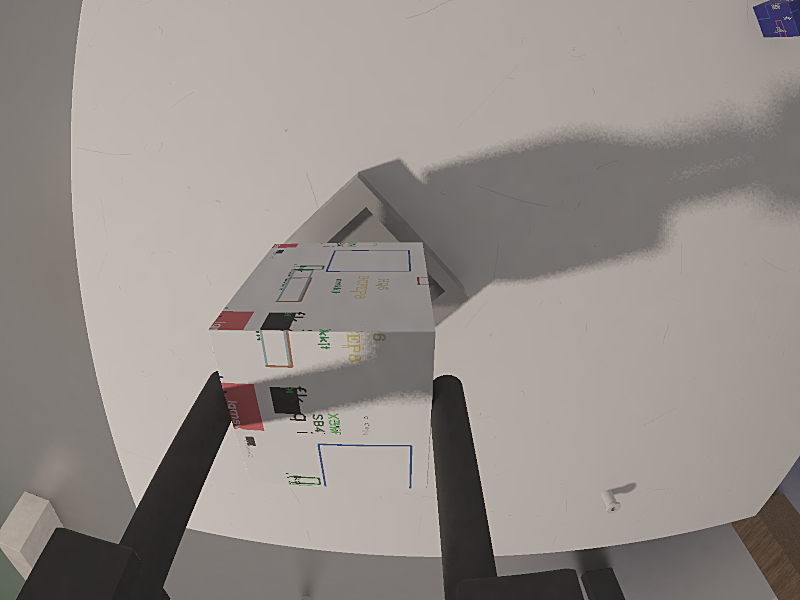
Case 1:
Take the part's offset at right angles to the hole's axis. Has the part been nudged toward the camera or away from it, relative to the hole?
Toward it
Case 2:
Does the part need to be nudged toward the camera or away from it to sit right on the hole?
Away from it
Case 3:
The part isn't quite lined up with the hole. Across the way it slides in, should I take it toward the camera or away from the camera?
away
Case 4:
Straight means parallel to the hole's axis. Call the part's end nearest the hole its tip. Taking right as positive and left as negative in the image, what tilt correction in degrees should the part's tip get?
-3°
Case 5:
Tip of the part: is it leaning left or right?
Right.
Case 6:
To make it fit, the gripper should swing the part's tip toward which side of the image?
Left
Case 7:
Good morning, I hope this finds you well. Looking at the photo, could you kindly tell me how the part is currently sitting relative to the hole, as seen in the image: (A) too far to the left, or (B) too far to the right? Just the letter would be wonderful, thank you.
A
